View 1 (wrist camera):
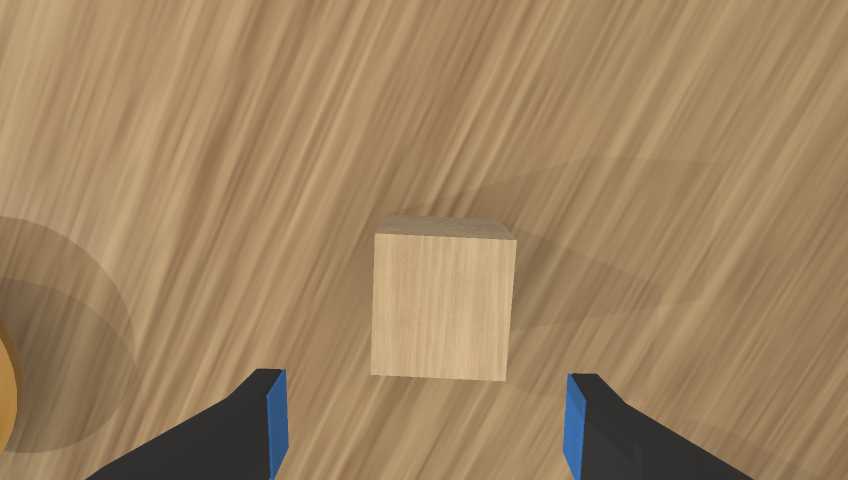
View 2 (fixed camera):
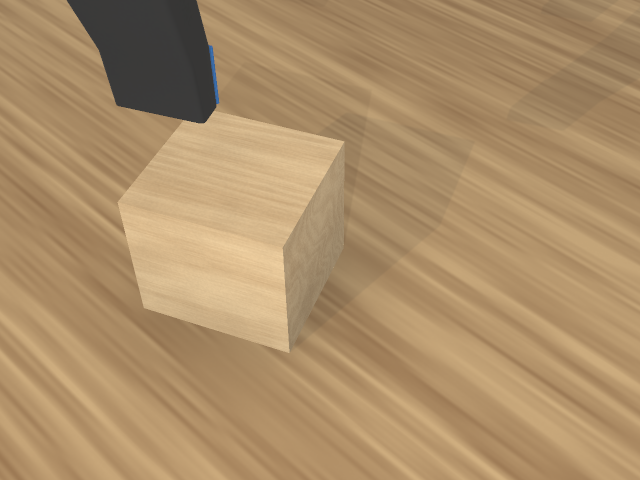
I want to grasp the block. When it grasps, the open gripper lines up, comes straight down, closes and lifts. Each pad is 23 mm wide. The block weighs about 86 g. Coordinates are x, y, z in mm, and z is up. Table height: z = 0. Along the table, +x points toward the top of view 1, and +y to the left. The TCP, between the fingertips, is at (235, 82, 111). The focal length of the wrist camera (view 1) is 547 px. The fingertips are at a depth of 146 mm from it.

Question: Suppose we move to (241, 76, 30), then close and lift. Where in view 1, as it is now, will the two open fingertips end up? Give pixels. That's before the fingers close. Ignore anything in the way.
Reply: (350, 296) and (530, 299)

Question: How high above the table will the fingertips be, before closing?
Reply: 30 mm

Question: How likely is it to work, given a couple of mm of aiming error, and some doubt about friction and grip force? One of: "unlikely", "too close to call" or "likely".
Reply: likely
